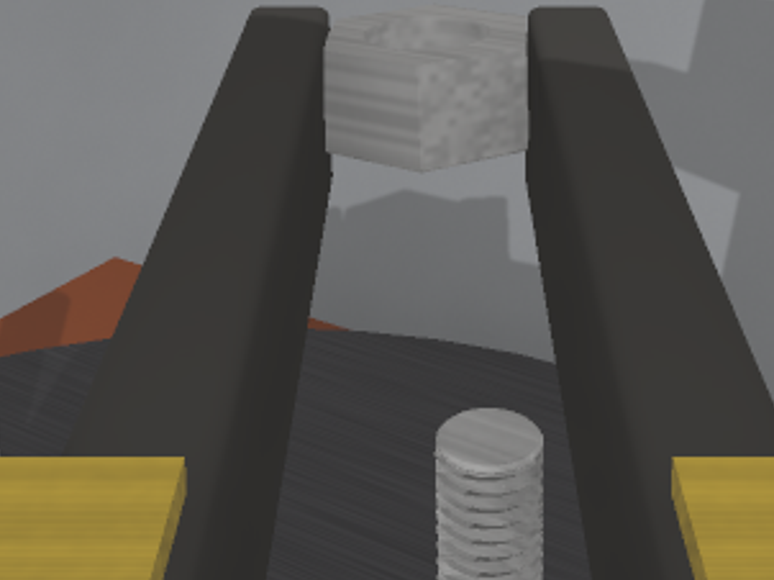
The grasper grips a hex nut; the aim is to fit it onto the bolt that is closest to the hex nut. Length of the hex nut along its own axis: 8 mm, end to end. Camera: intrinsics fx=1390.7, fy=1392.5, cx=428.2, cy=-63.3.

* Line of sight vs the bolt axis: 57°
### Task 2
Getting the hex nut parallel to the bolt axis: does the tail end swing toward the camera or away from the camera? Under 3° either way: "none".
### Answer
none
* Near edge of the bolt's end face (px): (490, 467)
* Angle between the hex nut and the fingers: 92°
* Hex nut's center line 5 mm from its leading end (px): (428, 74)
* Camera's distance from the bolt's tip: 13.3 cm
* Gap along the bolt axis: 30.7 mm
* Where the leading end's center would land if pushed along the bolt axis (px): (435, 468)
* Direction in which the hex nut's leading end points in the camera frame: [0.04, 0.98, 0.20]
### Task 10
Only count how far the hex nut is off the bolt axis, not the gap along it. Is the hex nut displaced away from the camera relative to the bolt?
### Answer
No
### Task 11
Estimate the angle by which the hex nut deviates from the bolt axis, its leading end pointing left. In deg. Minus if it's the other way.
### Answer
-1
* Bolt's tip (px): (489, 435)
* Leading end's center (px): (430, 133)
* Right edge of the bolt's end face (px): (542, 435)
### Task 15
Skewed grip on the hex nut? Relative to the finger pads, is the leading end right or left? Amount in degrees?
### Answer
2° right
